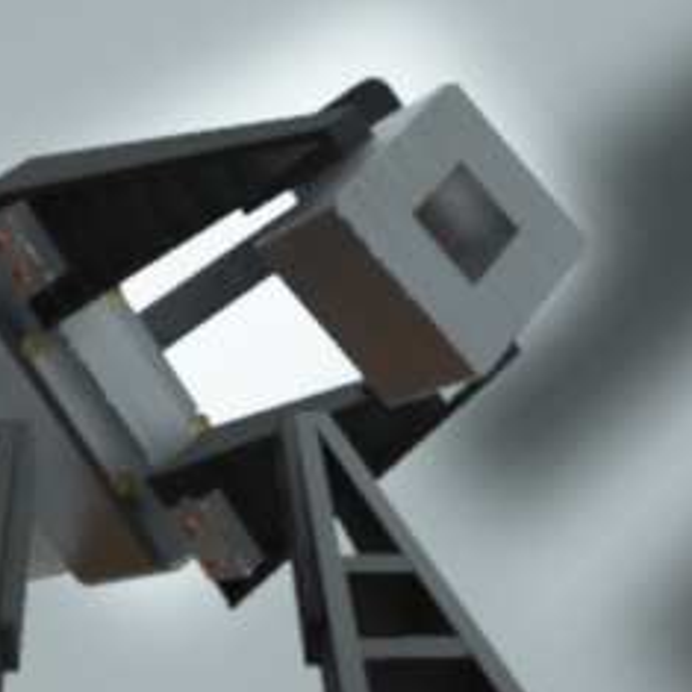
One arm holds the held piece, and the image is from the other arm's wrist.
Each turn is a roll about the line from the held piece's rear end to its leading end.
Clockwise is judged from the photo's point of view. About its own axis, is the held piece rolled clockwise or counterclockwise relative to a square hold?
Counterclockwise
